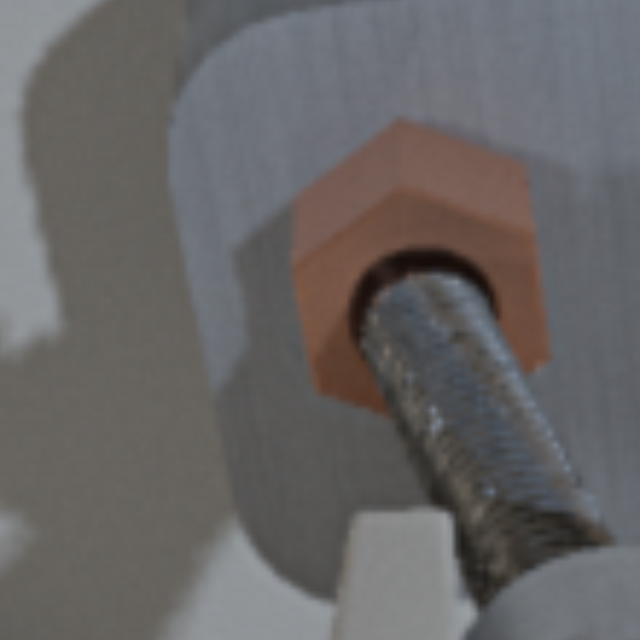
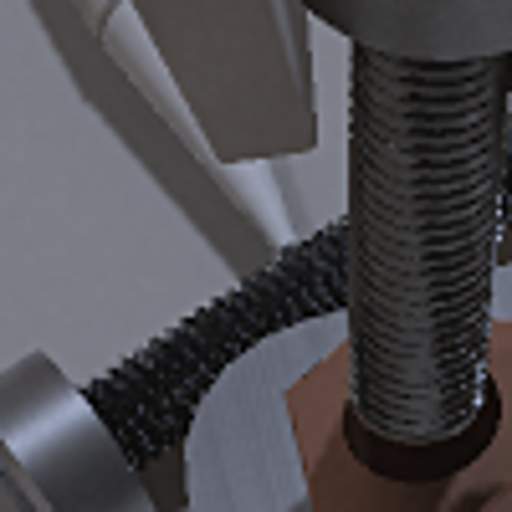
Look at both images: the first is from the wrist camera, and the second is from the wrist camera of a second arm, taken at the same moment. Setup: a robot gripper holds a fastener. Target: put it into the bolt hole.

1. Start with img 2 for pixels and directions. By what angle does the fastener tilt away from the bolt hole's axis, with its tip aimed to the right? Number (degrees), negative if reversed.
-10
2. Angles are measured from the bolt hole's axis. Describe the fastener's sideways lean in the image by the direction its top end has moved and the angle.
Right, 10°
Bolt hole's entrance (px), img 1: [423, 315]
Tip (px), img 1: [425, 330]
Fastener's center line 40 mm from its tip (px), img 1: [561, 609]
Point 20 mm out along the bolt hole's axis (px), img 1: [430, 441]
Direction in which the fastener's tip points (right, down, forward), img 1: [-0.19, -0.51, 0.84]
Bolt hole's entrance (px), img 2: [422, 414]
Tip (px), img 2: [416, 389]
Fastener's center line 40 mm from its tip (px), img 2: [433, 28]
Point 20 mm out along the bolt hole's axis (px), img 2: [373, 257]
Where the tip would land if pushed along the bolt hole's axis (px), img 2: [423, 411]
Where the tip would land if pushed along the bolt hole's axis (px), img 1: [424, 313]
